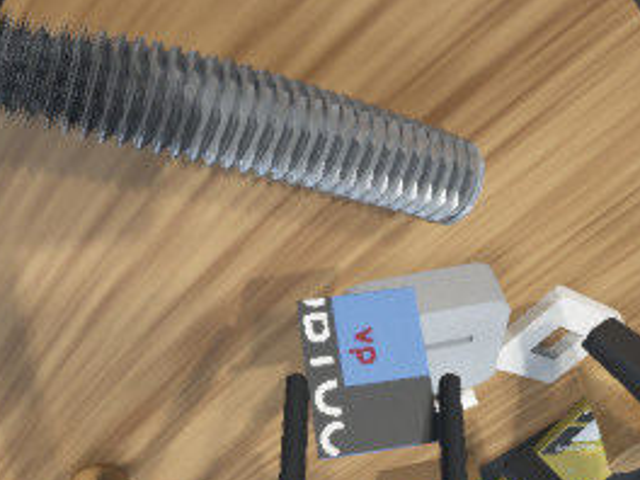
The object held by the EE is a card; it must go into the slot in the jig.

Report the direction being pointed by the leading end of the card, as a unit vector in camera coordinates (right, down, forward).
[-0.16, -0.97, 0.19]

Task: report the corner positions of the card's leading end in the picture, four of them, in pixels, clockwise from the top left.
(296, 301), (413, 286), (412, 289), (296, 304)

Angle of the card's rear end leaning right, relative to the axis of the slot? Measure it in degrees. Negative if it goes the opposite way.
-8

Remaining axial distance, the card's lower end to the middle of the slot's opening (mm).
17.7 mm

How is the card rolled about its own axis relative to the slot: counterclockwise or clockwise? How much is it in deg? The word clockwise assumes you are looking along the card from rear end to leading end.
0°

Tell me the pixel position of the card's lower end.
(355, 295)

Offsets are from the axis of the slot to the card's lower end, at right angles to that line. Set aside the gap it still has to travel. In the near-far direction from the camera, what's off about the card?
It's too near the camera.

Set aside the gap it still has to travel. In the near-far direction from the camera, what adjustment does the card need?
Move it farther from the camera.

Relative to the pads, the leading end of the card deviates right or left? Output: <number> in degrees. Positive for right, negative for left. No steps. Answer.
-9

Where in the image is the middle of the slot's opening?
(430, 346)

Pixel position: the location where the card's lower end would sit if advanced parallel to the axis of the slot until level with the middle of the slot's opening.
(337, 234)

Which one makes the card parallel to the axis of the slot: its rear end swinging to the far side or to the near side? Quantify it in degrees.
near side, 18°

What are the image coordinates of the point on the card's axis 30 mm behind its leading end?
(378, 440)

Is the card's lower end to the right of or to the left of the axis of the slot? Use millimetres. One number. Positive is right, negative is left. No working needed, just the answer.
-13.0

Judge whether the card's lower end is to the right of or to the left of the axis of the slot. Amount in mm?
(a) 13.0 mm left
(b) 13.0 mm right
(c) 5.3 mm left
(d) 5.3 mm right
a

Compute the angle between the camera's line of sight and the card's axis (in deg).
70°
